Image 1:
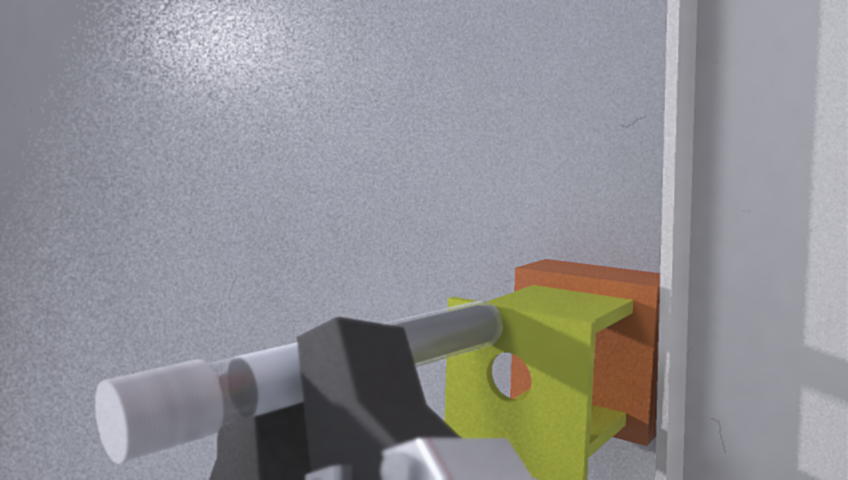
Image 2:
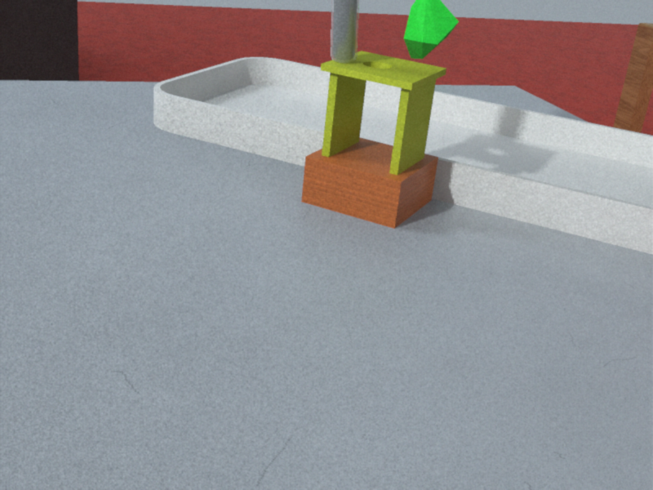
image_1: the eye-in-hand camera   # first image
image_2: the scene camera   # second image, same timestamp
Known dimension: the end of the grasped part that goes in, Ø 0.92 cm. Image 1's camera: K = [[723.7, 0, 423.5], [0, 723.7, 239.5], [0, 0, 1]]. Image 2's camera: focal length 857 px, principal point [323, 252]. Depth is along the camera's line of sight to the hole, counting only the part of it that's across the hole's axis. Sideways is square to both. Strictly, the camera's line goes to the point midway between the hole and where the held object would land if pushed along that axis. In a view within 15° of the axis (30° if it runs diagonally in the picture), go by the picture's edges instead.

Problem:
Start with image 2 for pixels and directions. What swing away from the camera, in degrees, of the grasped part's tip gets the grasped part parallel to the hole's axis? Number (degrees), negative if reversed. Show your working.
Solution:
If it were straight, the grasped part would be seen about 78° from end-on
It's seen about 68° from end-on
Its back end leans 78 - 68 = 10° towards the camera, so its tip points away from the camera
Answer: -10
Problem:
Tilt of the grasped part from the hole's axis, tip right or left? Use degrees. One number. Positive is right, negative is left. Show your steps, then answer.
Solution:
Tip at [343, 58]
10 mm back along its center line: [344, 30]
If it were straight, that would be at [346, 29]
The difference has a component of 2.0 px left
At about 2.91 px/mm, that's 2.0 / 2.91 = 0.7 mm
Its back end leans asin(0.7 / 10) = 4° that way, so its tip points right
Answer: 4
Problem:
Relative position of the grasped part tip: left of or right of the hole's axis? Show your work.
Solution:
Tip at [343, 58], hole at [377, 64]
Gap along the axis ≈ 1.0 mm
Pushed straight in, it lands at [343, 61]
Its miss has a component of 34.2 px left
Scale that way ≈ 2.86 px/mm
Offset = 34.2 / 2.86 = 12.0 mm
Answer: left
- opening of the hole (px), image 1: [508, 377]
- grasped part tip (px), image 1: [486, 322]
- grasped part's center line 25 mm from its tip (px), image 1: [394, 346]
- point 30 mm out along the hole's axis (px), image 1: [423, 423]
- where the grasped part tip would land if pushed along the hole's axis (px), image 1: [489, 321]
